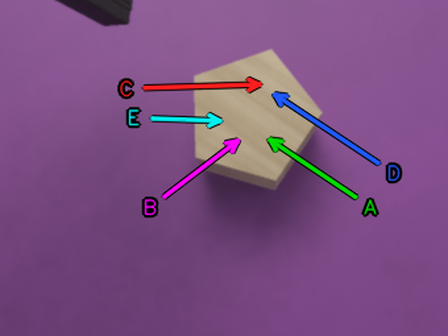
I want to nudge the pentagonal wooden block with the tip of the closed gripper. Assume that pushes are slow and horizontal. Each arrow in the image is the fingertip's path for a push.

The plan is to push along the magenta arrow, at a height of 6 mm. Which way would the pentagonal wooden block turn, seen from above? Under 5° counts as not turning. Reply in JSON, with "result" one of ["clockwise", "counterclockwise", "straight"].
{"result": "straight"}
